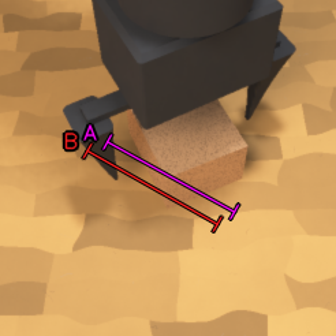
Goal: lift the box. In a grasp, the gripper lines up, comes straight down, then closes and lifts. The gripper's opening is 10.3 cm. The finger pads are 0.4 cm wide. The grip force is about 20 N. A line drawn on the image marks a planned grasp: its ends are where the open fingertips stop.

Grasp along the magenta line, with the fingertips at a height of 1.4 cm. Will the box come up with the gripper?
No.
